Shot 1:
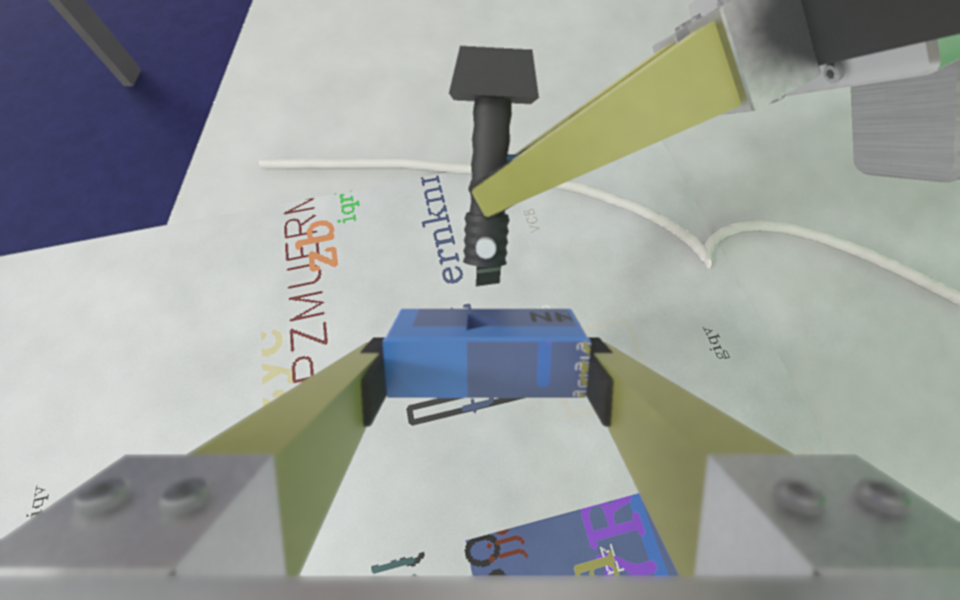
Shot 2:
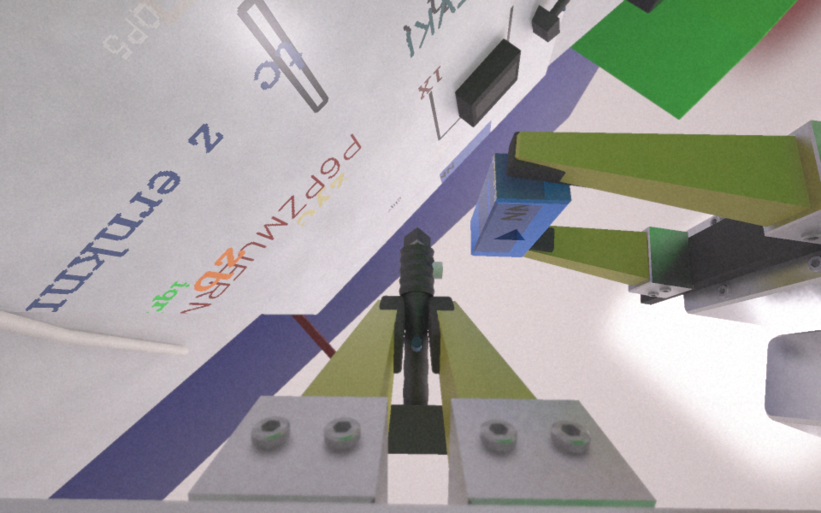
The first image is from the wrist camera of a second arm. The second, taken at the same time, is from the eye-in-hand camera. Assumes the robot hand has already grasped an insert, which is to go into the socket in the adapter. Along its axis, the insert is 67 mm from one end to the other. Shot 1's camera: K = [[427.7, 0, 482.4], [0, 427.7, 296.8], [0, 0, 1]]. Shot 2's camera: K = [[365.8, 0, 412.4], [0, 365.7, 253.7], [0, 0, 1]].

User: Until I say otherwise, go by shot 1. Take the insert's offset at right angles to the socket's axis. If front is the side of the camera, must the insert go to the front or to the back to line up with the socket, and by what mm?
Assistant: To the front, 33.3 mm.

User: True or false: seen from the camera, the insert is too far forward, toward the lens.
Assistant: False

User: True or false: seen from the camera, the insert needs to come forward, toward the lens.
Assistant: True

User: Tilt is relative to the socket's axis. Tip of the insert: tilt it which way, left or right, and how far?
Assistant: 3° to the right

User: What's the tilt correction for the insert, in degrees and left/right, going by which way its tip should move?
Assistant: 3° right

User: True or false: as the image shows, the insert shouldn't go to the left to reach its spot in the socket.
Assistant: False

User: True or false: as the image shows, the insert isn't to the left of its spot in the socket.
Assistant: True

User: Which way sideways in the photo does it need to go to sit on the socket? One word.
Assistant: left
